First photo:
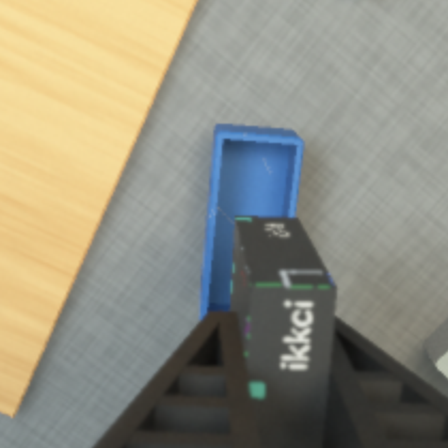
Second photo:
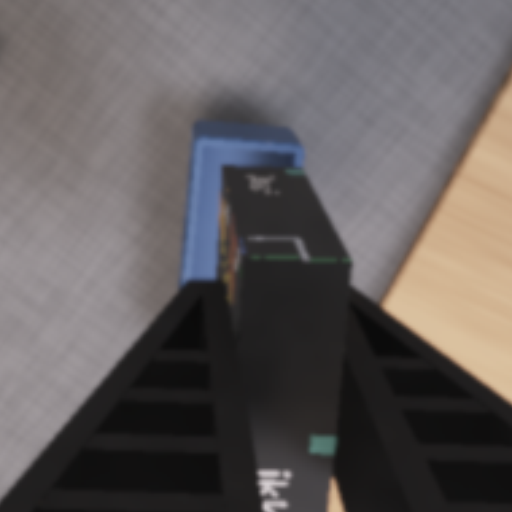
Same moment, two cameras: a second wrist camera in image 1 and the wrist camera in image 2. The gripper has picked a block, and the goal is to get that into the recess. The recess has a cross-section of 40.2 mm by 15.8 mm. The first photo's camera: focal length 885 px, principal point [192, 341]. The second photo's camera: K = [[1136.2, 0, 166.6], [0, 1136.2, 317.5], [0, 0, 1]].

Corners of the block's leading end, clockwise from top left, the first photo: [234, 215], [298, 217], [283, 400], [224, 398]
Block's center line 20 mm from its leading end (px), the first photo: [269, 348]
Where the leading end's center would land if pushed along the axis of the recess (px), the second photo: [239, 225]
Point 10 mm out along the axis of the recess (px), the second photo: [241, 280]

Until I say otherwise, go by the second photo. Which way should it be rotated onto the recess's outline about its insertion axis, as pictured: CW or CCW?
CW

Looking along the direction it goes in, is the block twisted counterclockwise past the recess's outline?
Yes.
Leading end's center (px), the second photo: [254, 287]

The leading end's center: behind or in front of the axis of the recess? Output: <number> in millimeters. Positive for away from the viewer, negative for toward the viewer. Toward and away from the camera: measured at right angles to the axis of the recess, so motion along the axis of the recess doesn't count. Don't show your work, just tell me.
-6.5

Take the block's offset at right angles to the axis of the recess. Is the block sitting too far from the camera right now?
No
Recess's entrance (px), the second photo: [237, 262]
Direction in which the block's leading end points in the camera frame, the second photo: [0.00, -0.34, 0.94]
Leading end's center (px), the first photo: [260, 311]
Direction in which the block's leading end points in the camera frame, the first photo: [0.00, -0.34, 0.94]
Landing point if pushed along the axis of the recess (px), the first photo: [248, 264]
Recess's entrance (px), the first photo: [250, 234]
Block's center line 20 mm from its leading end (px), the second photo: [265, 336]
